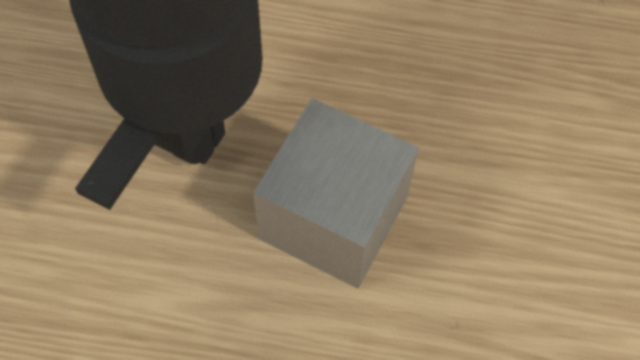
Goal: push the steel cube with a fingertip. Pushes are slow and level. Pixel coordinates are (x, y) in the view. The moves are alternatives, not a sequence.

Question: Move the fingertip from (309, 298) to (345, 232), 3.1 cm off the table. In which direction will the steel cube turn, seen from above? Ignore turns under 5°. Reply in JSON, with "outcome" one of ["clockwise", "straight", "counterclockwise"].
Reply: {"outcome": "counterclockwise"}

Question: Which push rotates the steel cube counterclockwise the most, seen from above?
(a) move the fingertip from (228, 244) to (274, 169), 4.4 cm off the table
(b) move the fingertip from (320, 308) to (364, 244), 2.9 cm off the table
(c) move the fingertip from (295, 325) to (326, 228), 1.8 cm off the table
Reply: (b)

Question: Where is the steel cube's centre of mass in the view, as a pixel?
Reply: (335, 195)

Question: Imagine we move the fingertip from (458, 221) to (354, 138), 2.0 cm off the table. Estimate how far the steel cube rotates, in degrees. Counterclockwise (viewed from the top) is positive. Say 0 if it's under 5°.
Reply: 50

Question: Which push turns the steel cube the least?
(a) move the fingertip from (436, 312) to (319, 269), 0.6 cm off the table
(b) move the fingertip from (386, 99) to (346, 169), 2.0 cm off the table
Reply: (b)

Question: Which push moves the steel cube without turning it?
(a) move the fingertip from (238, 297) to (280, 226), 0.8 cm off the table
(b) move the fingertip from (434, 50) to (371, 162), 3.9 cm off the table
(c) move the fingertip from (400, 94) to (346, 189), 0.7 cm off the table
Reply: (c)
